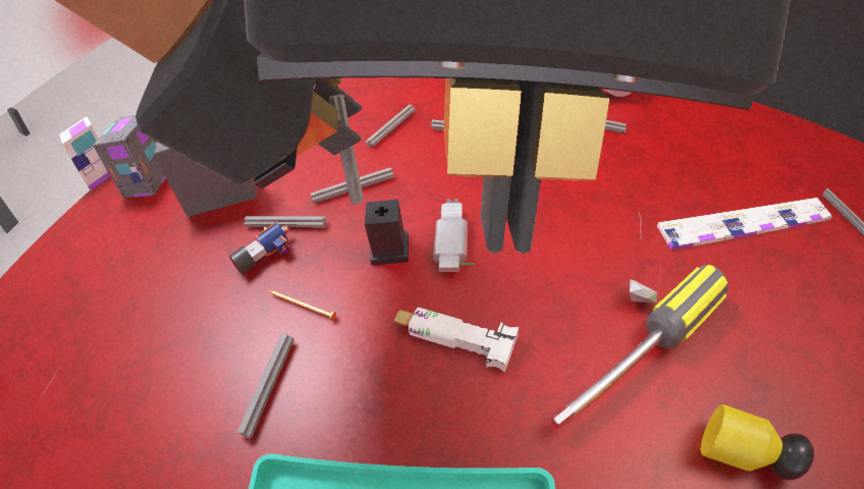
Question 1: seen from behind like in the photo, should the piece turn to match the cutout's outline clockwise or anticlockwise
anticlockwise
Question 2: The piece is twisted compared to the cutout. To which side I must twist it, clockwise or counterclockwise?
Counterclockwise
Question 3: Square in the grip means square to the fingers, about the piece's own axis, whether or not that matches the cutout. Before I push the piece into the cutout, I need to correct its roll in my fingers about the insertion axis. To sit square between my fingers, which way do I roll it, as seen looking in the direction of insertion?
Counterclockwise
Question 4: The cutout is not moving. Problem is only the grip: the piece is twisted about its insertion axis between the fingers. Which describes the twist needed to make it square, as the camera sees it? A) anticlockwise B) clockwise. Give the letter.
A
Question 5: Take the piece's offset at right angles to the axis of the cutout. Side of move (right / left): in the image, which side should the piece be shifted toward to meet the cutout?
Right
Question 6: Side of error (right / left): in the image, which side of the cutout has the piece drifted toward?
Left
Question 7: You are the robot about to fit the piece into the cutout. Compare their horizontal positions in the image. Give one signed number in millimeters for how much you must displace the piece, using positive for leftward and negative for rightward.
-13 mm
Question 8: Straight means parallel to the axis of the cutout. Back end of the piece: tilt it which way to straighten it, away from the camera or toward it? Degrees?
Toward the camera, 18°
